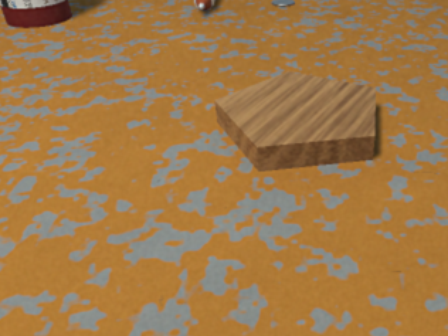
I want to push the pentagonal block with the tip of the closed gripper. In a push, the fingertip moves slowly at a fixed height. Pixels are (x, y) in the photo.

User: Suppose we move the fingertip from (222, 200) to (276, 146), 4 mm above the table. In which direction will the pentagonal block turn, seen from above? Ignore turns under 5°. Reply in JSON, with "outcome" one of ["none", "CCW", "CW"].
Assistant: {"outcome": "none"}
